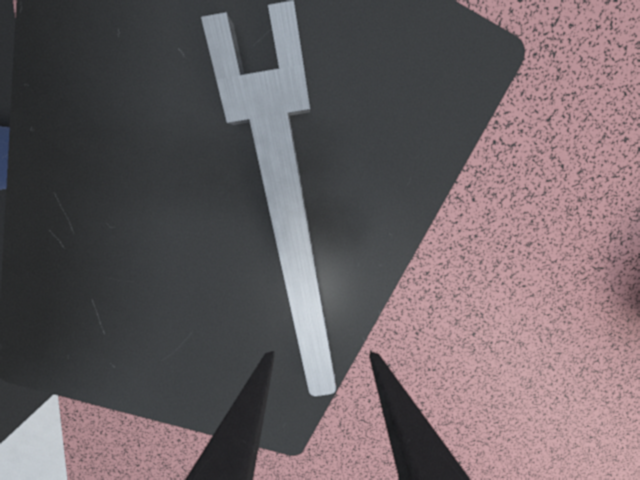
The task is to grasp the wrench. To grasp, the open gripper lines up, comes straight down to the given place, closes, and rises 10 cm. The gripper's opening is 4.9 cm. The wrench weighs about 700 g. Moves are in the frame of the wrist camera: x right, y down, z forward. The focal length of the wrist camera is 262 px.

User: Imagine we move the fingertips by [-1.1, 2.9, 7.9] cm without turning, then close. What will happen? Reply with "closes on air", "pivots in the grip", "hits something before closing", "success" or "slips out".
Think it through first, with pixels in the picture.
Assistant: Open fingertips: [277, 348] and [337, 348]
Their height above the table: 0.5 cm
Way in: clear.
The fingers overlap it by 0.8 cm from their tips.
Width at the pads: 2.3 cm
Once gripped, the pads press on it about 10° from head-on.
Weight: about 700 g
Center of mass: [291, 227], 10.5 cm horizontally from the middle of where it's gripped
That's more twist than the pads can resist.
Answer: pivots in the grip

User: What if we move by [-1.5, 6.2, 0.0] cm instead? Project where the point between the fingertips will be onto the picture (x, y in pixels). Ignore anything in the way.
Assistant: [292, 473]

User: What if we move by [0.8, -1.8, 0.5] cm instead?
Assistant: [336, 317]

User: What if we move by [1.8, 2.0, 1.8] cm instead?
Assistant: [352, 375]

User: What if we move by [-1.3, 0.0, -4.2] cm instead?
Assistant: [287, 406]

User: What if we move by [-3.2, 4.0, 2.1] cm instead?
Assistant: [268, 405]

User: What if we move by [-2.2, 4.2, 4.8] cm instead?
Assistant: [289, 384]

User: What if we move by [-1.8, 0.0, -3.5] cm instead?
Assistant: [276, 394]

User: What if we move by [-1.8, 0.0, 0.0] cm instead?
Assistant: [287, 354]
